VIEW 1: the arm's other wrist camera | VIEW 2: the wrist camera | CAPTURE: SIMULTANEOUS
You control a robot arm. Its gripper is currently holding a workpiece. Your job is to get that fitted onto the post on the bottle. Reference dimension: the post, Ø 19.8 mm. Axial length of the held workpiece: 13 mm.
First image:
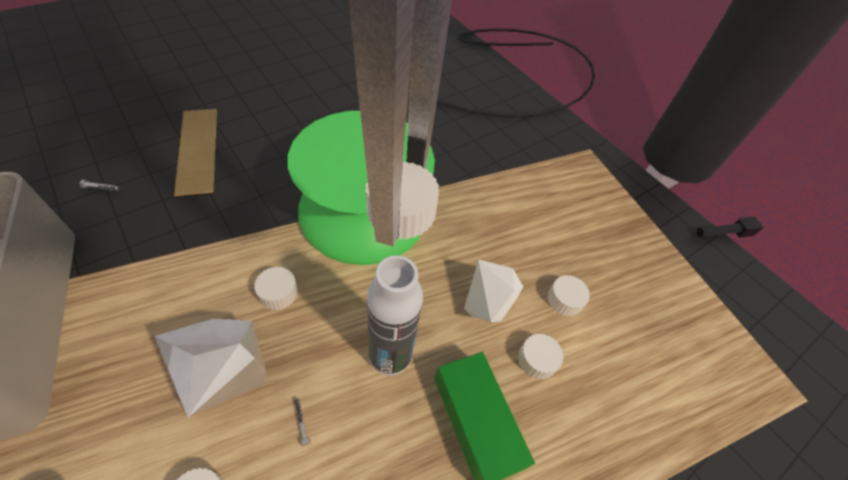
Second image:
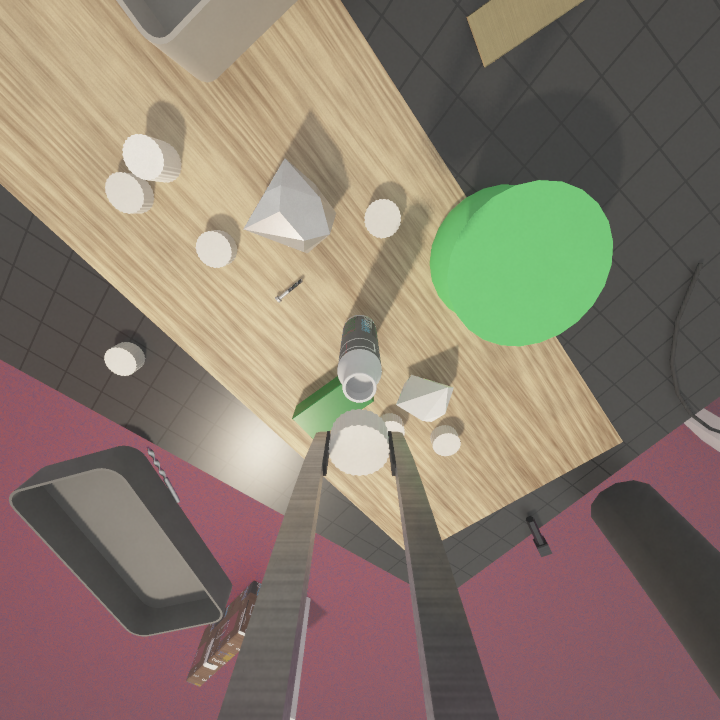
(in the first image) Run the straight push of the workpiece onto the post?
Yes. It's lined up and straight, so push it straight on.
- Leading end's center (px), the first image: [401, 211]
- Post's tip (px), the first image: [397, 272]
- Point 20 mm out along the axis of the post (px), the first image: [399, 248]
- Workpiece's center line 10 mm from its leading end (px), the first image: [402, 193]
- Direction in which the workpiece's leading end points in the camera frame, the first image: [-0.06, 0.58, 0.81]
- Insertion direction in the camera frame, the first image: [-0.09, 0.58, 0.81]
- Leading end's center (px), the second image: [359, 433]
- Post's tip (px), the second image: [359, 388]
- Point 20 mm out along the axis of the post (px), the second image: [359, 406]
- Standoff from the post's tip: 45.0 mm
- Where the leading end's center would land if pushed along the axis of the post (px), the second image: [359, 387]
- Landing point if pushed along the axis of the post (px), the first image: [396, 272]
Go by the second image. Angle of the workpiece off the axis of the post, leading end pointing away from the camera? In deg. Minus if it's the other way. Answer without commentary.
1
